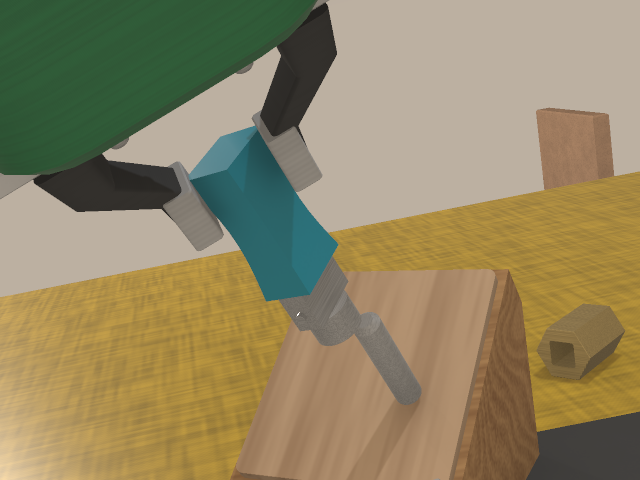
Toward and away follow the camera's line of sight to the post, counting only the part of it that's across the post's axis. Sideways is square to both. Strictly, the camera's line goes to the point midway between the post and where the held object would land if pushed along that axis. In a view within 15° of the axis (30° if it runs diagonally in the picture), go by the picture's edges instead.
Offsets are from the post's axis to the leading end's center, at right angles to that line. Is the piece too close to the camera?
Yes.
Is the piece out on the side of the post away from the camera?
No
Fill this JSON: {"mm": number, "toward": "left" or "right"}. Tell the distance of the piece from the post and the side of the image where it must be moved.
{"mm": 8, "toward": "right"}
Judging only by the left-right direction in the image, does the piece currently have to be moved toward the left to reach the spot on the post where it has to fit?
No
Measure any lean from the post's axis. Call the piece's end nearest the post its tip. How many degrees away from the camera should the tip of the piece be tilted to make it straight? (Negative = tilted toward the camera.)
15°
